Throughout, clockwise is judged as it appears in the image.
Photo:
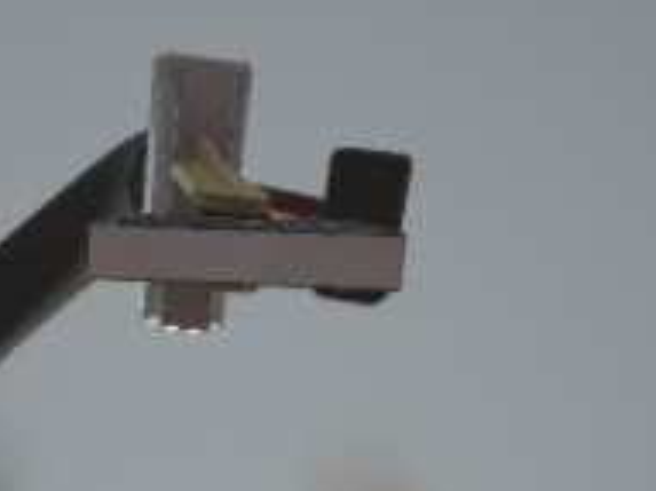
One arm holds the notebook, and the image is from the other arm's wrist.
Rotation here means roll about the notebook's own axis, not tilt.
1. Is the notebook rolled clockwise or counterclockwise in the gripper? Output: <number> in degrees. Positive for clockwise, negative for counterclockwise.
-4
